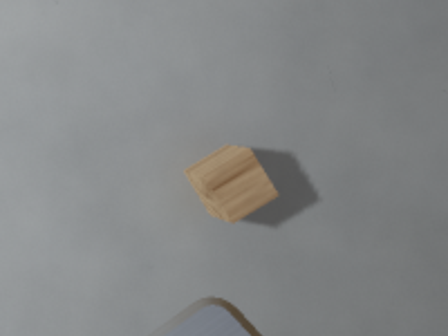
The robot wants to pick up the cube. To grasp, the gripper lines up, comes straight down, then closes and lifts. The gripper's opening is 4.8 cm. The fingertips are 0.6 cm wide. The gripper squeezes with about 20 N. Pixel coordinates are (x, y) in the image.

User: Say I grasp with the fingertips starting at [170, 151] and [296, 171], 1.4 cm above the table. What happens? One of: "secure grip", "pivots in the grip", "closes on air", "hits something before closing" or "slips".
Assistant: slips
